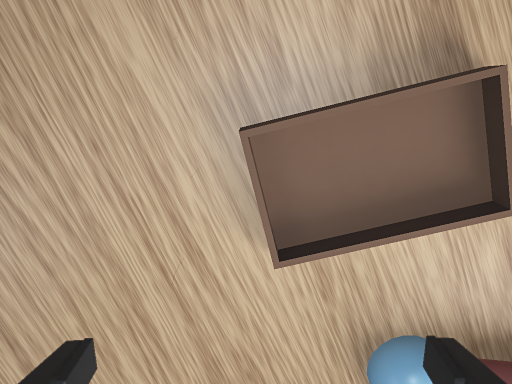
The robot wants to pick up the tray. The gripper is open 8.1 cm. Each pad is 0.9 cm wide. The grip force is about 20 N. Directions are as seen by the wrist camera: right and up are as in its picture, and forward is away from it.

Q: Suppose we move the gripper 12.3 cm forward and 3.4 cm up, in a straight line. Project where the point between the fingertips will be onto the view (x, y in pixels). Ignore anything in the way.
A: (258, 202)

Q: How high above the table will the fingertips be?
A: 2.1 cm

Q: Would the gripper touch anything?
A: No
